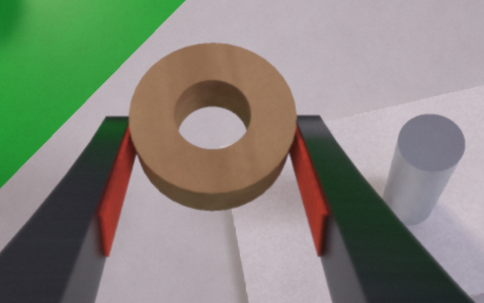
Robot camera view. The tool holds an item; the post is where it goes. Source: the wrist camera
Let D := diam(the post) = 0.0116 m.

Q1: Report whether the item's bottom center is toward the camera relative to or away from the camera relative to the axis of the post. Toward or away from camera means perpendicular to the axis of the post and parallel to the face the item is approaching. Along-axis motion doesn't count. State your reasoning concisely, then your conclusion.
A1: Bottom at x=212, y=138, post at x=431, y=142
Gap along the axis ≈ 12.2 mm
Pushed straight on, it lands at x=224, y=163
Its miss has a component of 13.6 px toward the camera
Scale that way ≈ 4.88 px/mm
Offset = 13.6 / 4.88 = 2.8 mm
Answer: toward
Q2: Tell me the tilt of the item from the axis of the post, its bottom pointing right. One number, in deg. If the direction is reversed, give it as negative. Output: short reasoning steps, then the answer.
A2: Bottom at x=212, y=138
10 mm back along its center line: x=212, y=112
If it were straight, that would be at x=200, y=112
The difference has a component of 11.8 px right
At about 6.13 px/mm, that's 11.8 / 6.13 = 1.9 mm
Its rear end leans asin(1.9 / 10) = 11° that way, so its bottom points left
Answer: -11
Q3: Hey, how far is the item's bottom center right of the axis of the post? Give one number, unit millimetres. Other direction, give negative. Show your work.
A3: Bottom at x=212, y=138, post at x=431, y=142
Gap along the axis ≈ 12.2 mm
Pushed straight on, it lands at x=224, y=163
Its miss has a component of 206.9 px left
Scale that way ≈ 5.4 px/mm
Offset = 206.9 / 5.4 = 38.3 mm
Answer: -38.3
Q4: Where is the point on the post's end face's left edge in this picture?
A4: x=397, y=143
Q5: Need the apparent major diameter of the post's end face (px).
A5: 68 px
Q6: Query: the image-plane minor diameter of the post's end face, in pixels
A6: 57 px
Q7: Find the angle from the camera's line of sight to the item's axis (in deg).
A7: 24 deg
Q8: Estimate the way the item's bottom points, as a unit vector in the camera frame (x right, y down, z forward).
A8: [0.02, 0.39, 0.92]
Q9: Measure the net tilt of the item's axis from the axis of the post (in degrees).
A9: 11 deg
